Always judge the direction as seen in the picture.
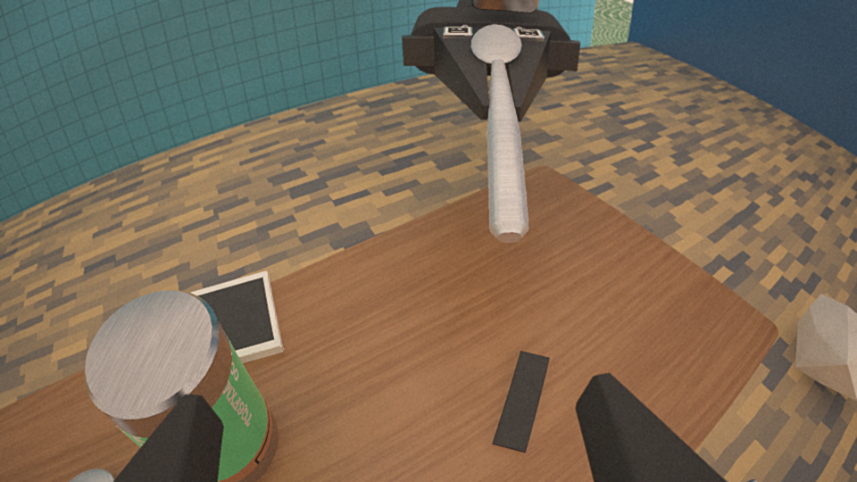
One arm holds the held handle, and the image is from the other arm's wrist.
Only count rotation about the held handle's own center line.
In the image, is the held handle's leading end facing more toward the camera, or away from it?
Toward
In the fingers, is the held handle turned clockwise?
No
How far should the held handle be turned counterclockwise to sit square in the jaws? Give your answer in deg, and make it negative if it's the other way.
-5.1
